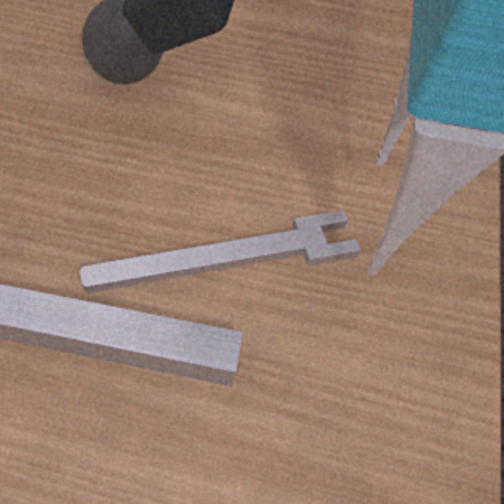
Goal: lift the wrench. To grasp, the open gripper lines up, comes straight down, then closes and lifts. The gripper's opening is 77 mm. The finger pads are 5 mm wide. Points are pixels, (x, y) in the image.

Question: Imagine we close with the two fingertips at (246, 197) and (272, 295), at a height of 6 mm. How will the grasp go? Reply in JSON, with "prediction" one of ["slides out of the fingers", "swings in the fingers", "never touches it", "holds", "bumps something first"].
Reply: {"prediction": "holds"}
